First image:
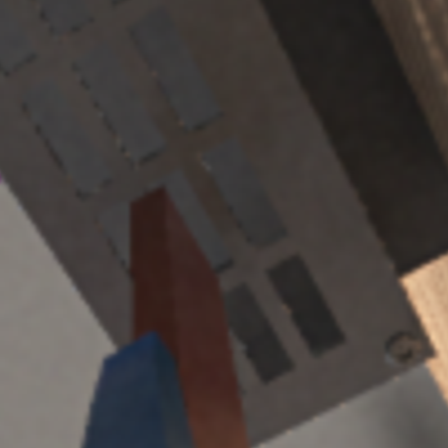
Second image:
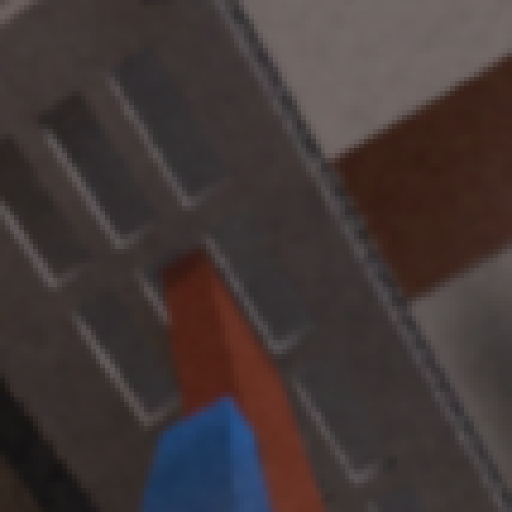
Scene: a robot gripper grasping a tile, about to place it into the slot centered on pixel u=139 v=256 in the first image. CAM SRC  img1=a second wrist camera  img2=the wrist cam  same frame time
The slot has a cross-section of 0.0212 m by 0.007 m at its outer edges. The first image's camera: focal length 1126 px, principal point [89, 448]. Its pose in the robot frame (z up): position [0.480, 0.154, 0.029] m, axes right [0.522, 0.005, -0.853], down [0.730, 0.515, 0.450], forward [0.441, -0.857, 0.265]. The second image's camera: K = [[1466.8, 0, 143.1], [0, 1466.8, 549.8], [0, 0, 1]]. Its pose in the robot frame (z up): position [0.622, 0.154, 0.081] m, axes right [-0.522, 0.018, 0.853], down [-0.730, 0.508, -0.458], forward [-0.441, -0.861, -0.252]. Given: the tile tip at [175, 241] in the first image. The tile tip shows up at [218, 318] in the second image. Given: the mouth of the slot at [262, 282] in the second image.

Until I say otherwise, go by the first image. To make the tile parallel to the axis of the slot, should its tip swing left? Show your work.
Tip at [175, 241]
50 mm back along its center line: [190, 378]
If it were straight, that would be at [200, 368]
The difference has a component of 11.5 px left
At about 7.12 px/mm, that's 11.5 / 7.12 = 1.6 mm
Its back end leans asin(1.6 / 50) = 2° that way, so its tip points right
Final answer: yes
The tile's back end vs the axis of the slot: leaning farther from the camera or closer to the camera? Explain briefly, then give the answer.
Tip at [175, 241]
50 mm back along its center line: [190, 378]
If it were straight, that would be at [200, 368]
The difference has a component of 8.6 px farther from the camera
At about 6.28 px/mm, that's 8.6 / 6.28 = 1.4 mm
Its back end leans asin(1.4 / 50) = 2° that way, so its tip points closer to the camera
Final answer: farther
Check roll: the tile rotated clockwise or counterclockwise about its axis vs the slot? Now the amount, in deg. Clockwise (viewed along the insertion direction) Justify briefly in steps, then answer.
Across its tip, its midline runs from [158, 250] to [191, 232]
Matched to the slot, that would run from [158, 250] to [191, 232]
So it's rolled about 0°
Final answer: 0°
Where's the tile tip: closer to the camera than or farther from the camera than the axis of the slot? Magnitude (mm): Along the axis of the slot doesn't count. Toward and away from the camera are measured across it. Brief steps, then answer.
The first image: tip at [175, 241], slot at [139, 256]
The second image: tip at [218, 318], slot at [262, 282]
Let g be the gap along the axis, d the offset away from the first image's camera, and s the offset to the right in the first image
s ≈ 6.8 mm
In the first image it looks -1.9 mm out along the axis: 0.37 g + 0.93 d - 0.04 s = -1.9
In the second image it looks 3.2 mm out along the axis: 0.36 g - 0.93 d - 0.09 s = 3.2
Solving: g = 3.0 mm, d = -2.9 mm
Final answer: closer, 2.9 mm
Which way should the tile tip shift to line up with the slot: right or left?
left
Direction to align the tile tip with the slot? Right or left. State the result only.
left
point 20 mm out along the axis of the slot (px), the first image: [144, 300]
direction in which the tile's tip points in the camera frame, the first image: [0.02, -0.54, 0.84]
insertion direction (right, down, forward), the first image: [-0.01, -0.51, 0.86]
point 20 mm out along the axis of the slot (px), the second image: [275, 337]
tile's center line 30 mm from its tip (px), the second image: [240, 402]
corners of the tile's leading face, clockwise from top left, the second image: [159, 269], [201, 243], [275, 365], [235, 389]
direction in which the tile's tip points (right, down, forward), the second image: [-0.04, -0.48, 0.88]
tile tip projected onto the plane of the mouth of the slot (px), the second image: [217, 310]
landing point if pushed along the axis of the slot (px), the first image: [173, 235]
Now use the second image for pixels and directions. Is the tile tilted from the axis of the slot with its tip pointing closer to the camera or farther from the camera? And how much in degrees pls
farther, 1°
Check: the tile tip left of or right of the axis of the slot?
left
